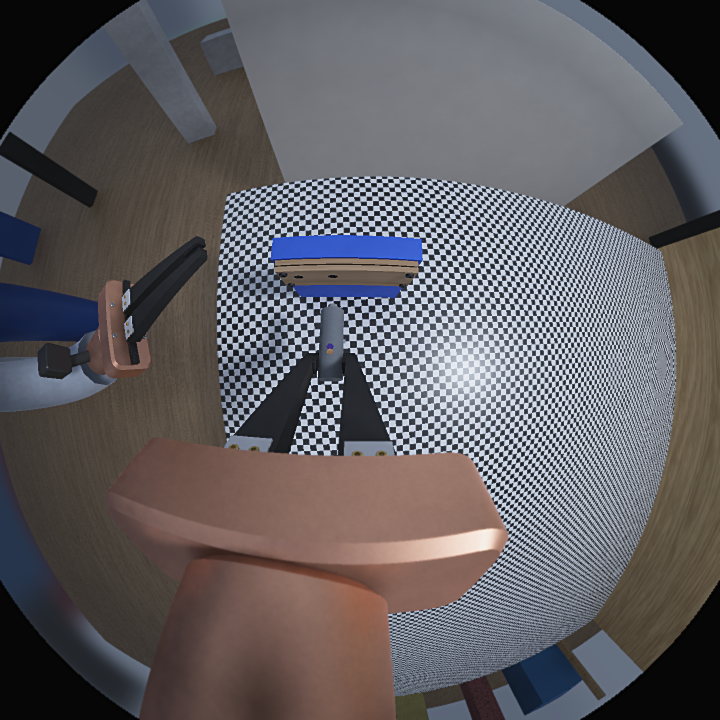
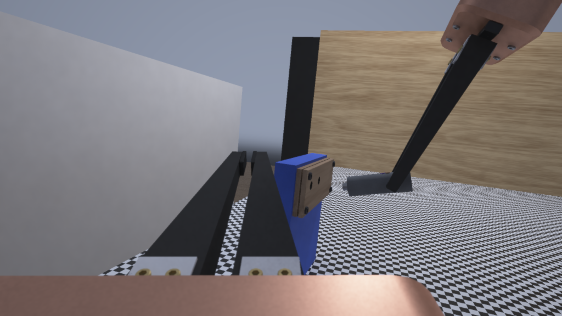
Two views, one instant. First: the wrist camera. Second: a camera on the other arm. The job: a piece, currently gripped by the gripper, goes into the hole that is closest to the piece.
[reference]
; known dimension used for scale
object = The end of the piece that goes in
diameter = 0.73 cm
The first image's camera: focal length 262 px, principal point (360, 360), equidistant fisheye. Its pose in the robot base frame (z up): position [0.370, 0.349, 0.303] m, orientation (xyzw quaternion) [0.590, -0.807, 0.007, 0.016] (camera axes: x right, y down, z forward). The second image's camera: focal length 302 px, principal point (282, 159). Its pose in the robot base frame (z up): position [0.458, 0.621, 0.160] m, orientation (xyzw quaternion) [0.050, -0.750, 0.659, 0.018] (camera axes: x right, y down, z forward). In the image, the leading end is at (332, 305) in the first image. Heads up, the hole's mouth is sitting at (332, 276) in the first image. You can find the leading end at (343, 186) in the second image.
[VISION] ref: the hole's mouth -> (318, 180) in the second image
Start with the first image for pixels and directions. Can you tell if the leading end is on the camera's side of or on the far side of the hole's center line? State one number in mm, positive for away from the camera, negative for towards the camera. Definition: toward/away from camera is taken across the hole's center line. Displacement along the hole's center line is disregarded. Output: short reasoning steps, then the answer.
The first image: leading end at (332, 305), hole at (332, 276)
The second image: leading end at (343, 186), hole at (318, 180)
Let g be the gap along the axis, d the offset away from the first image's camera, and s the offset to the right in the first image
s ≈ 0.4 mm
In the first image it looks 22.2 mm out along the axis: 0.95 g + 0.3 d = 22.2
In the second image it looks 2.0 mm across the axis (down is positive): 0.99 d - 0.12 s = 2.0
Solving: g = 22.7 mm, d = 2.1 mm
Answer: 2.1

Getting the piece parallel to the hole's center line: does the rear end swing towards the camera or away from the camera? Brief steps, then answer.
If it were straight, the piece would be seen about 79° from end-on
It's seen about 64° from end-on
Its rear end leans 79 - 64 = 15° towards the camera, so its leading end points away from the camera
Answer: Away

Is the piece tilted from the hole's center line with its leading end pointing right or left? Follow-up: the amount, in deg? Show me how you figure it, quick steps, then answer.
Leading end at (332, 305)
50 mm back along its center line: (330, 369)
If it were straight, that would be at (331, 370)
The difference has a component of 1.2 px left
At about 1.36 px/mm, that's 1.2 / 1.36 = 0.9 mm
Its rear end leans asin(0.9 / 50) = 1° that way, so its leading end points right
Answer: Right, 1°
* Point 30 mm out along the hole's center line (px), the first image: (331, 314)
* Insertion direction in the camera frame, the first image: [0.01, -1.00, -0.01]
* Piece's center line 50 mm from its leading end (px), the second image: (402, 181)
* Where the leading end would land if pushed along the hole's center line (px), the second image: (318, 182)
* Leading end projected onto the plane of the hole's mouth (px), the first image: (333, 277)

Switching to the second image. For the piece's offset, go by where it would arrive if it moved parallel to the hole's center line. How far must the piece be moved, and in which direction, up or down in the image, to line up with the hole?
2.0 mm up

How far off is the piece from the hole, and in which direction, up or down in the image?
2.0 mm down
